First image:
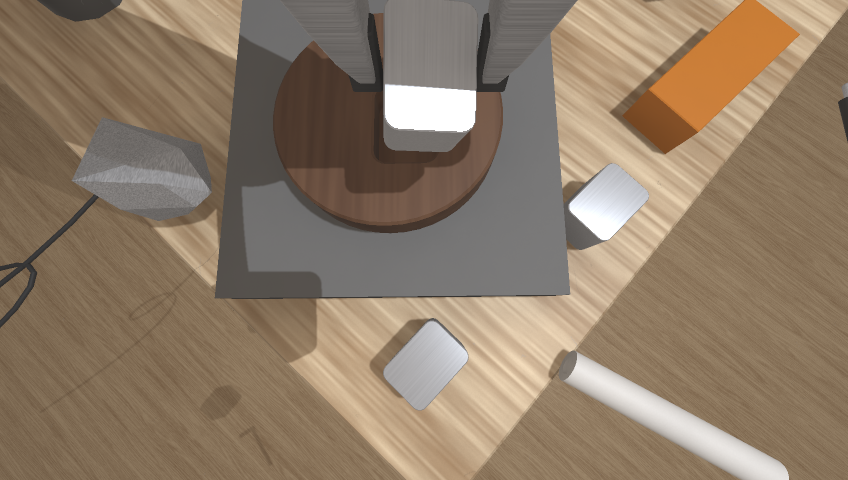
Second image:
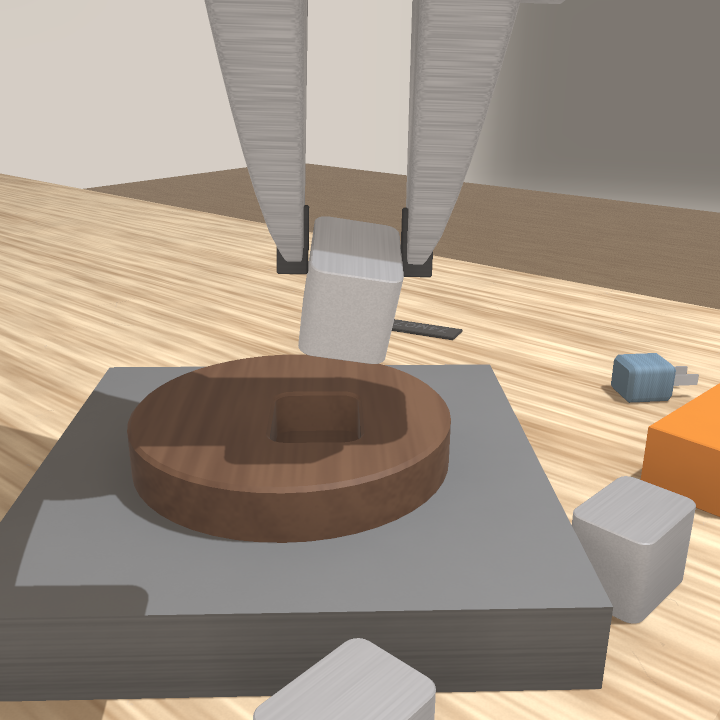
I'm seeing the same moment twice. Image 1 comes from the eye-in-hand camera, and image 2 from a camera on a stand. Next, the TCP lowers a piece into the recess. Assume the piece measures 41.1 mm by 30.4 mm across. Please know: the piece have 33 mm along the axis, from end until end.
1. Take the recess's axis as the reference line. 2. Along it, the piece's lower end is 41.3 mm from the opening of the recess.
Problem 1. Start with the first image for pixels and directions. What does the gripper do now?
Swing the piece's tail end 7.0° left and 15.5° farther from the camera, pivoting on its lower end. Shift the piece 9 mm left and 16 mm farther from the camera. Then slide it straight in.
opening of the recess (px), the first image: x=405, y=122
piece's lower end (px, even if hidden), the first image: x=420, y=101
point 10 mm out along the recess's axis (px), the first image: x=403, y=111
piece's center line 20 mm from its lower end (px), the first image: x=426, y=81
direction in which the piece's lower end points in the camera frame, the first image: [-0.13, -0.09, 0.99]
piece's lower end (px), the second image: x=342, y=327
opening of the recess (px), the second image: x=316, y=415
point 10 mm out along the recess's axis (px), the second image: x=315, y=392
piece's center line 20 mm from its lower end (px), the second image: x=351, y=280
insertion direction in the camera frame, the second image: [0.00, 0.93, 0.36]
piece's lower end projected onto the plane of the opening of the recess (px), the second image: x=342, y=431
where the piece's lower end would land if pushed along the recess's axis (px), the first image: x=424, y=146

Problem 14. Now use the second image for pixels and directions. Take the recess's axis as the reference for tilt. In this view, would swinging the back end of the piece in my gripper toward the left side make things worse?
No
